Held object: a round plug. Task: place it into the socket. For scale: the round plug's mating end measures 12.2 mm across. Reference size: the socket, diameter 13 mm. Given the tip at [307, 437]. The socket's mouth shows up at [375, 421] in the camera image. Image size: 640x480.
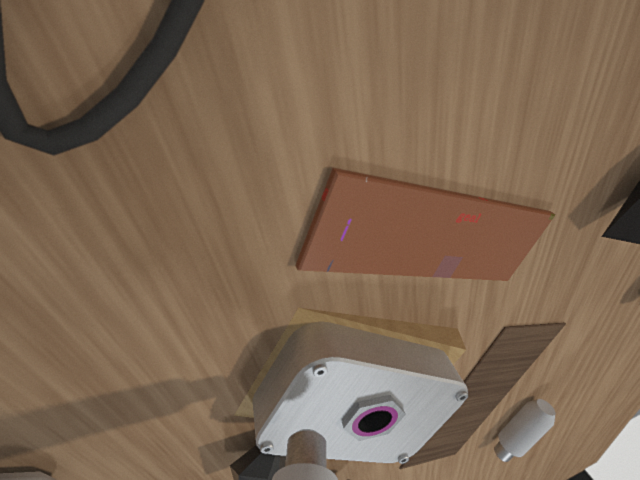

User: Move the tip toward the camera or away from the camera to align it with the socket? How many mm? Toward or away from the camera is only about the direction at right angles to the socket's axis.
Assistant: Away, 16 mm

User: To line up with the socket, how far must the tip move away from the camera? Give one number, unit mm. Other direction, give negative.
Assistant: 16

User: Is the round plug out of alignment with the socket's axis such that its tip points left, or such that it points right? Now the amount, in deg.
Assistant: Right, 12.2°

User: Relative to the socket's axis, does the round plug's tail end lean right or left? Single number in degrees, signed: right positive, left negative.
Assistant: -12.2

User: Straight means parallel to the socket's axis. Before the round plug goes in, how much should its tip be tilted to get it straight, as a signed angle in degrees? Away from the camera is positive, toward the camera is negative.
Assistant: -6.0°
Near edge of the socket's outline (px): [373, 411]
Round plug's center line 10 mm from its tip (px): [305, 469]
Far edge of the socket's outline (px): [377, 431]
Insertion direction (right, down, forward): [-0.22, -0.53, 0.82]
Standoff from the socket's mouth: 7 mm
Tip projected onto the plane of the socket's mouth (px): [303, 417]
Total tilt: 13.6°
